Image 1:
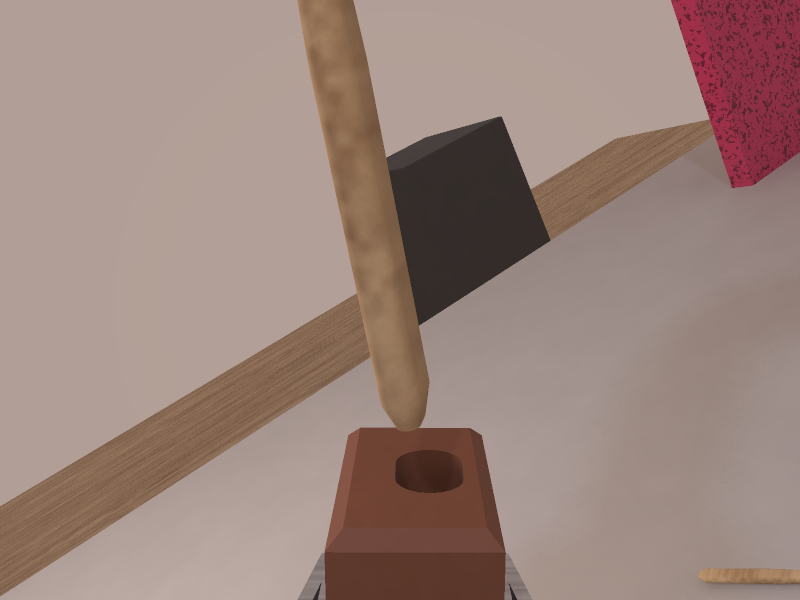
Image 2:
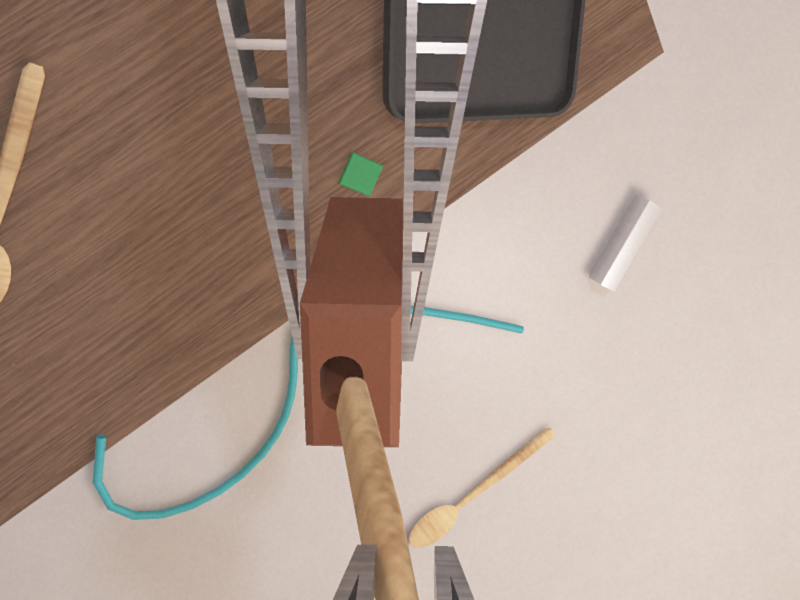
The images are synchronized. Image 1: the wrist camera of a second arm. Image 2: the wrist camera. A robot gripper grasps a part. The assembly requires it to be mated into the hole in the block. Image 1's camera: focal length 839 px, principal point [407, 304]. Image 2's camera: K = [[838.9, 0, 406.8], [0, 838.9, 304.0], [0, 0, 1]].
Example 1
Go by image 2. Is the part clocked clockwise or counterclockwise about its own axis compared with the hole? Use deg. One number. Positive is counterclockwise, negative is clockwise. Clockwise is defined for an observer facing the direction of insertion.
-13
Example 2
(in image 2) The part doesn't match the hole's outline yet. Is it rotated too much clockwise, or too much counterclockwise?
It's rotated too much clockwise.
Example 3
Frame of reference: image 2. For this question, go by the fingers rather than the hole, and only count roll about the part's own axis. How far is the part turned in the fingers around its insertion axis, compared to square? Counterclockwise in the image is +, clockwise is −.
-12°
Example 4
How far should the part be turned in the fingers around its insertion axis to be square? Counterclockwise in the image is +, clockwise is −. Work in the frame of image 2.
12°
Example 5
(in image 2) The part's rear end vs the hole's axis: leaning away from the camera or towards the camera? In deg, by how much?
5° towards
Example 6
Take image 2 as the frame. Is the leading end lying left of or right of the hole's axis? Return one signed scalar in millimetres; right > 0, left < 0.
2
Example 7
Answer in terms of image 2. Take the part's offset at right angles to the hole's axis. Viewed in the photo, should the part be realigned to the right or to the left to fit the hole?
Left
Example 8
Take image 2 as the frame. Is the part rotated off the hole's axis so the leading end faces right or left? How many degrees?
10° left
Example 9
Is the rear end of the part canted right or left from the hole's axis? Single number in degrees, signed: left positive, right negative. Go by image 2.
-10
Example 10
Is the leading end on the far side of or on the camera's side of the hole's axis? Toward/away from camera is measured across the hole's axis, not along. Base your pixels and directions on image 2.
Camera's side
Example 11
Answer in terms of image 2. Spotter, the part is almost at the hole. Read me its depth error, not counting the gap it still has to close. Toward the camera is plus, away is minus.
+4 mm
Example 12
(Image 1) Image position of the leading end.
[411, 420]
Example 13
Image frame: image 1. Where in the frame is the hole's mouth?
[429, 470]
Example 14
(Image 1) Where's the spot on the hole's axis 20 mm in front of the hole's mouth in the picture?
[429, 329]
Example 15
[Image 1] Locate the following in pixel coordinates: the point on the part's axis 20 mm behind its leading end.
[381, 275]
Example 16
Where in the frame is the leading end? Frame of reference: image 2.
[349, 390]
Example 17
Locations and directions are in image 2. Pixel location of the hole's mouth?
[341, 384]
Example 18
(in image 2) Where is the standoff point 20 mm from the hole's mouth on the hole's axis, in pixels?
[333, 438]
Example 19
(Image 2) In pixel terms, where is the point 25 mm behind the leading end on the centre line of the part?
[364, 456]
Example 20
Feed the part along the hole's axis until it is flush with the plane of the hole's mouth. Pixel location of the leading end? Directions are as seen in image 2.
[352, 368]
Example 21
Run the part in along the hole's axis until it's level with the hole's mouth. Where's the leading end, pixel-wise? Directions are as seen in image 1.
[411, 483]
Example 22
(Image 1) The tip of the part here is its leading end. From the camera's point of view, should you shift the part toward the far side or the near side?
The far side
